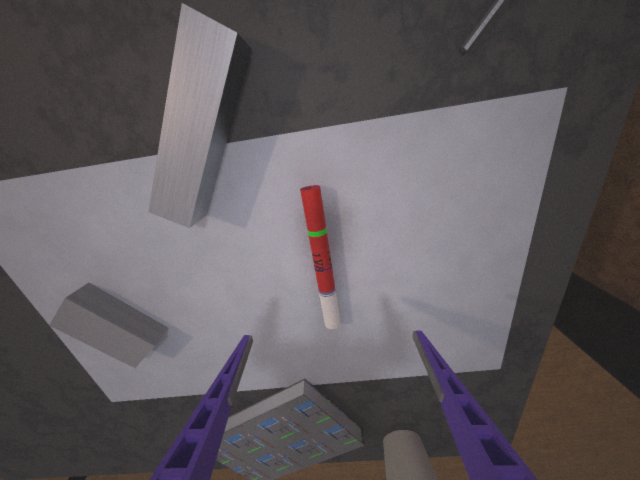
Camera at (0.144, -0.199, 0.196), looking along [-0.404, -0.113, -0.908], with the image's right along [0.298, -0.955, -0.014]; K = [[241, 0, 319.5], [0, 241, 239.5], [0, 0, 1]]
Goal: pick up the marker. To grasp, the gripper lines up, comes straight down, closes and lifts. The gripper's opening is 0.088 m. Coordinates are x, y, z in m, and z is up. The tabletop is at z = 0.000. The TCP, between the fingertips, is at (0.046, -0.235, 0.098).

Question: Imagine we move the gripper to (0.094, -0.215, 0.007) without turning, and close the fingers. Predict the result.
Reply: It's held firmly, and lifts cleanly.
